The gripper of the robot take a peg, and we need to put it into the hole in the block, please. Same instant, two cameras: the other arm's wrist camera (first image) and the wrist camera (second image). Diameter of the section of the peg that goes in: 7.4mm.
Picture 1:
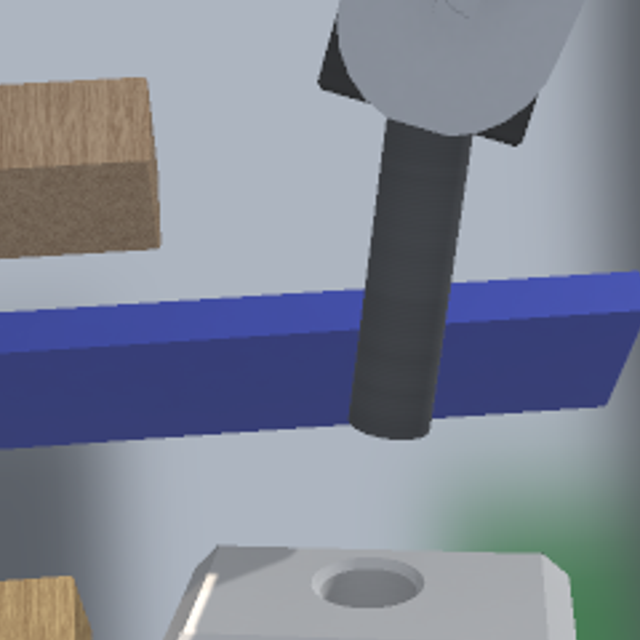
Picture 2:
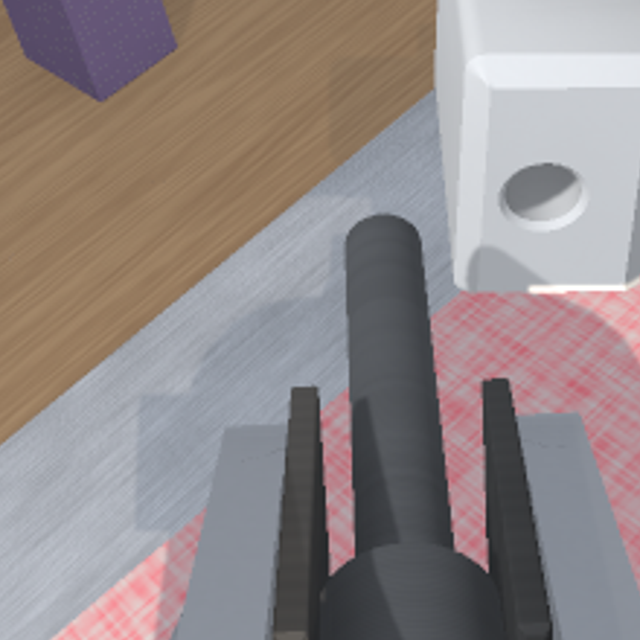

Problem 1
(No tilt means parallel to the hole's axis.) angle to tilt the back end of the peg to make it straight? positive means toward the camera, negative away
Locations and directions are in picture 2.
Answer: -8°
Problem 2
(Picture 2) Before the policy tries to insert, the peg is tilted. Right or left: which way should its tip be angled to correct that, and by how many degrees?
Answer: Right, 2 degrees
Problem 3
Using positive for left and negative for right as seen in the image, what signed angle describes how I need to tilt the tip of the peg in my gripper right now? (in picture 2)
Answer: -2°
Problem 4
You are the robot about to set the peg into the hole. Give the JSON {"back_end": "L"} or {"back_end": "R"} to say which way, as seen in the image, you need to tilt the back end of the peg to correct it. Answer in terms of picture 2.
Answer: {"back_end": "L"}
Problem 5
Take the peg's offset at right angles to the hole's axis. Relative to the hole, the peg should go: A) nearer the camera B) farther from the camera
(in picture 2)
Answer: B
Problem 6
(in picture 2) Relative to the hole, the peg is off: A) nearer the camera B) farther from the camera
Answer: A
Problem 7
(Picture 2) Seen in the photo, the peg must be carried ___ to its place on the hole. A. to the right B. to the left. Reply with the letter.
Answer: A
